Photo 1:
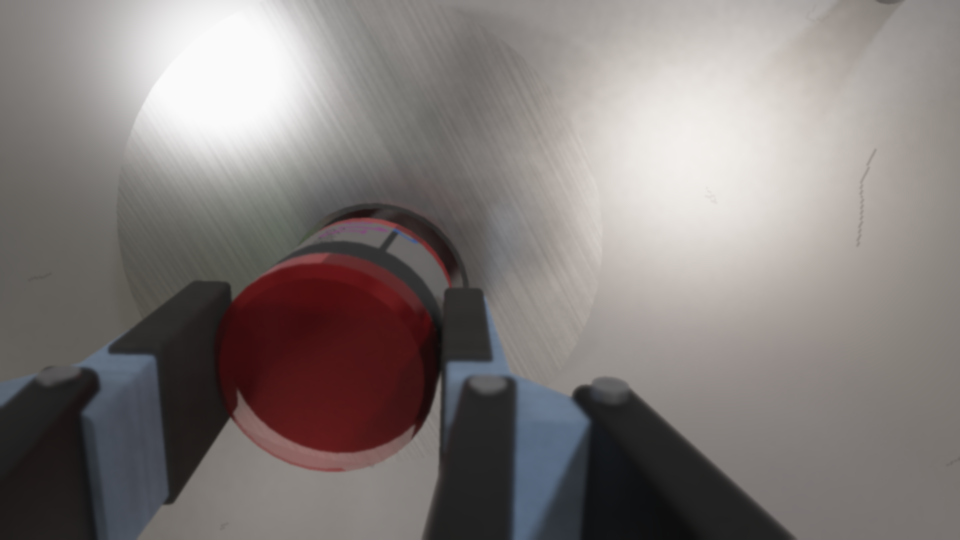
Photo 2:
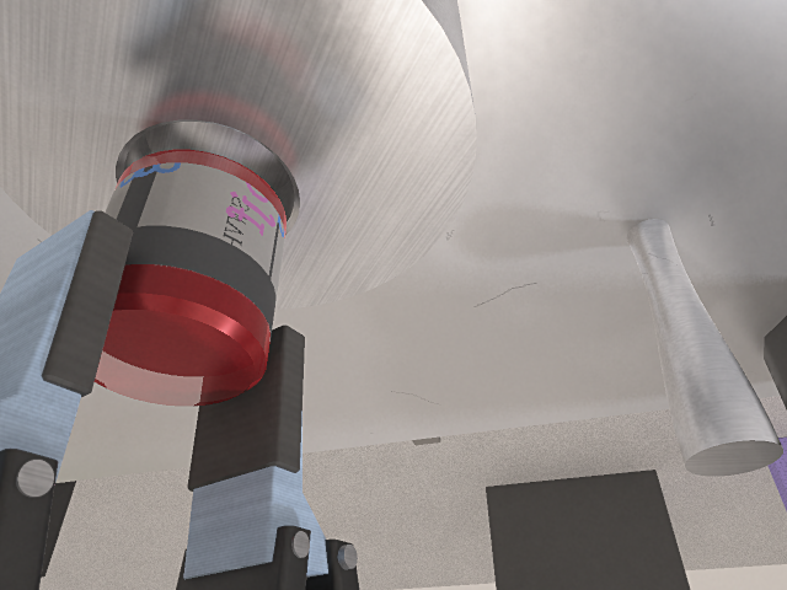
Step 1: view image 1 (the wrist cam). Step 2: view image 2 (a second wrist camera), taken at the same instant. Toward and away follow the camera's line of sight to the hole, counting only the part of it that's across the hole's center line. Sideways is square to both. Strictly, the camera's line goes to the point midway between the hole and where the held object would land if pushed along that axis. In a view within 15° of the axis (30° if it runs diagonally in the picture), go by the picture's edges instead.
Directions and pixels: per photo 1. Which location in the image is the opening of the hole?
[378, 293]
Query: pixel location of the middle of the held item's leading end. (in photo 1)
[370, 299]
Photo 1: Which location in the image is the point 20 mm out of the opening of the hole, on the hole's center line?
[360, 322]
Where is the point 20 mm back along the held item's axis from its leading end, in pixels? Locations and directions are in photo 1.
[350, 330]
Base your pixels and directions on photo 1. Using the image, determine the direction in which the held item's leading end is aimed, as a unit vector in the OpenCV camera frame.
[0.04, -0.27, 0.96]
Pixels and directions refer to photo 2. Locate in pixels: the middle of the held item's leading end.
[204, 210]
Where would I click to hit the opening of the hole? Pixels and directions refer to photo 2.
[210, 195]
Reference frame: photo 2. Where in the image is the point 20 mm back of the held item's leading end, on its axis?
[187, 274]
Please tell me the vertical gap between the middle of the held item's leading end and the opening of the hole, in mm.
6.1
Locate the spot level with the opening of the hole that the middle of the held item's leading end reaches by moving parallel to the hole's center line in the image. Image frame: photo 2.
[209, 192]
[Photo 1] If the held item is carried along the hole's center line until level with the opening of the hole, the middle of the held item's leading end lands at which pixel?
[375, 291]
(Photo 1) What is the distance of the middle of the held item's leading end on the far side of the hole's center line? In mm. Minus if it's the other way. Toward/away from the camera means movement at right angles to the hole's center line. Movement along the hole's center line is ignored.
-0.1
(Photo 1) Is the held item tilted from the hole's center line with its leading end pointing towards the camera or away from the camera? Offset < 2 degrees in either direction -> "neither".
neither
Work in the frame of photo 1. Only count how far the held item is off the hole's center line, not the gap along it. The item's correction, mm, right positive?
0.8 mm
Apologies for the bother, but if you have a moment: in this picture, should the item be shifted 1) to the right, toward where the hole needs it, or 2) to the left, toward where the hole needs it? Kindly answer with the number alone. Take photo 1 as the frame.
1
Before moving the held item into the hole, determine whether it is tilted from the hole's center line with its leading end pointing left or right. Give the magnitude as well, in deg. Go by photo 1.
0 degrees
